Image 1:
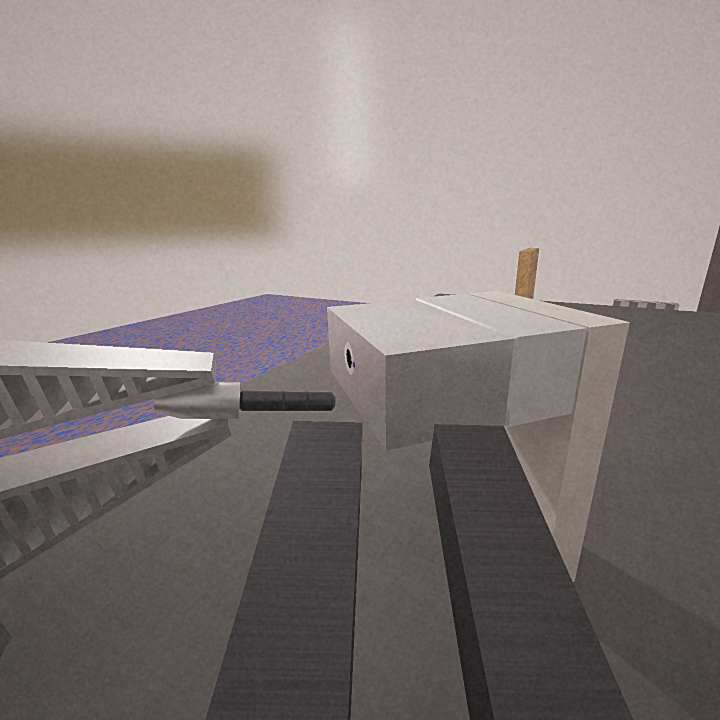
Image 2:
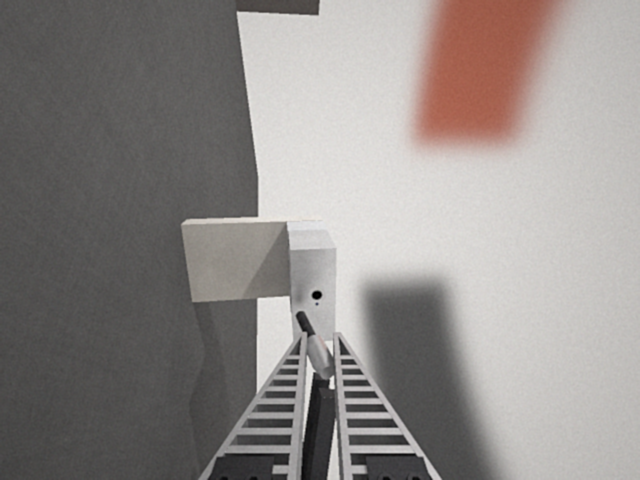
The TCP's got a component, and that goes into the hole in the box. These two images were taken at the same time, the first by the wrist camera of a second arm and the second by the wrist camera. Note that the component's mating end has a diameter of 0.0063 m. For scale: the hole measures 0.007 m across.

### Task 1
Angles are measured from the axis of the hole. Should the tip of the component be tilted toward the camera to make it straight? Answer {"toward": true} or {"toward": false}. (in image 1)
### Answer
{"toward": true}

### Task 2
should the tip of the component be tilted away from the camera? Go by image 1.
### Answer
no

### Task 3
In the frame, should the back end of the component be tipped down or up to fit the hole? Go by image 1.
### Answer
down

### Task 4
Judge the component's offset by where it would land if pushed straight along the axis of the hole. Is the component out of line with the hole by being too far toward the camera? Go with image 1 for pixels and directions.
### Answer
Yes

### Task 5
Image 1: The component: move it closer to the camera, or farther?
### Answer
Farther

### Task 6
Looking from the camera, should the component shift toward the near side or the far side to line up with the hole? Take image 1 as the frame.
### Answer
Far side

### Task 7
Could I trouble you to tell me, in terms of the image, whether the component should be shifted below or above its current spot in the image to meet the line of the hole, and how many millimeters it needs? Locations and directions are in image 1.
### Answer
Above, 14 mm

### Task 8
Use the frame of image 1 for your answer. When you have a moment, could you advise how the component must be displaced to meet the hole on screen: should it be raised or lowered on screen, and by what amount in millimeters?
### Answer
Raised, 14 mm

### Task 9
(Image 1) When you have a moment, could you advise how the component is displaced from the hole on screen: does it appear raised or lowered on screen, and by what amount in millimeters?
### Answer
Lowered, 14 mm
